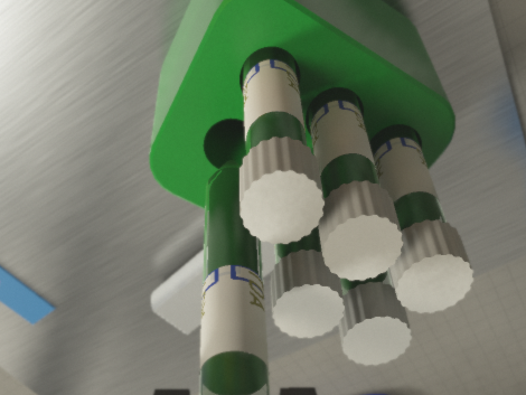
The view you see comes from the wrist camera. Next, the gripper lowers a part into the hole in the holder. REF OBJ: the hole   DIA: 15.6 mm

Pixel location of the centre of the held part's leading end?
[231, 165]
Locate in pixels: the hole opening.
[231, 146]
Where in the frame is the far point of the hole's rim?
[231, 172]
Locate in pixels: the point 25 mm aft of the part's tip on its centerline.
[232, 220]
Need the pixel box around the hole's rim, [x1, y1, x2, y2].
[203, 118, 259, 171]
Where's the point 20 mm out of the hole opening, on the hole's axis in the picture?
[231, 186]
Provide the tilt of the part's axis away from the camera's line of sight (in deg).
30°
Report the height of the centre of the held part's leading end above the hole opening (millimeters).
8.7 mm
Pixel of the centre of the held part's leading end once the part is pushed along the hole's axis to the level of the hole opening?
[231, 148]
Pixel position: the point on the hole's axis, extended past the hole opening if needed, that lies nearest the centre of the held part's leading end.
[231, 163]
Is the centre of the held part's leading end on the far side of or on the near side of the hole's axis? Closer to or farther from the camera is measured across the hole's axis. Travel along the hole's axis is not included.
far side
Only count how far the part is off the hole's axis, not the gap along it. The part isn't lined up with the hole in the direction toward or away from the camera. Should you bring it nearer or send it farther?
Nearer
